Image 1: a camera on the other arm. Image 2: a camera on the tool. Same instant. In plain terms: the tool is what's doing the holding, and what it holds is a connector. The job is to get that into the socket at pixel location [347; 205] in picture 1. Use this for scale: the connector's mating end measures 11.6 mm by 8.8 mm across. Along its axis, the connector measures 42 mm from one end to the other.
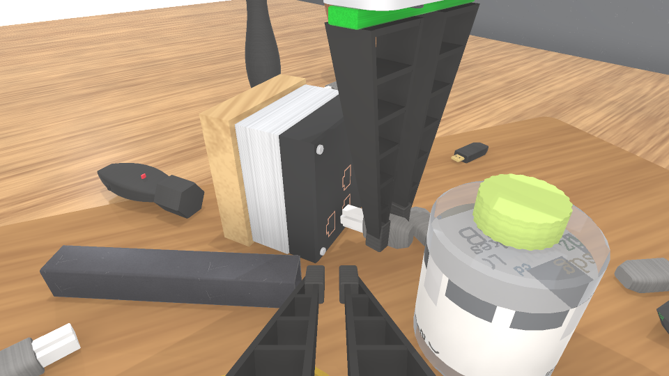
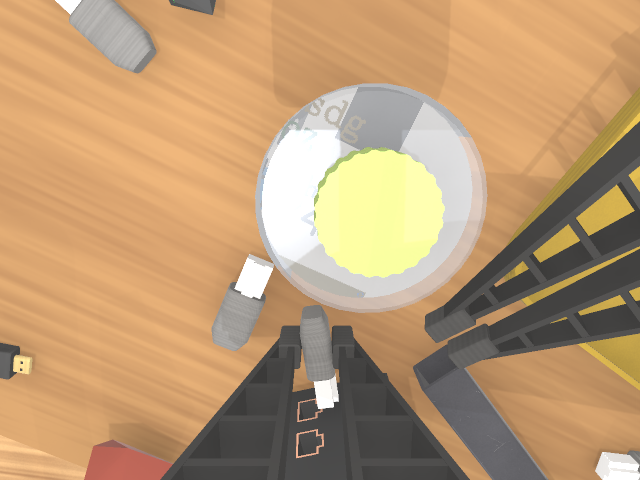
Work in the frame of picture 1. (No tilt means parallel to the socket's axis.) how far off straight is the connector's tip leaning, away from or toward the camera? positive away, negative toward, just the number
+6°
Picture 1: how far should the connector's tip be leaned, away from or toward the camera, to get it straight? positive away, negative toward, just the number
-6°
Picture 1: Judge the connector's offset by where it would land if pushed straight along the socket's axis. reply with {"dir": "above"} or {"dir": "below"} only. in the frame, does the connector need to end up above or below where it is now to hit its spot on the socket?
{"dir": "above"}
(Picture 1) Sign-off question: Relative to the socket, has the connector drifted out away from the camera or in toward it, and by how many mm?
In toward the camera, 7 mm
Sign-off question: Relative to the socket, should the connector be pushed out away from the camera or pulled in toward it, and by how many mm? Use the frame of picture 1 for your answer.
Out away from the camera, 7 mm
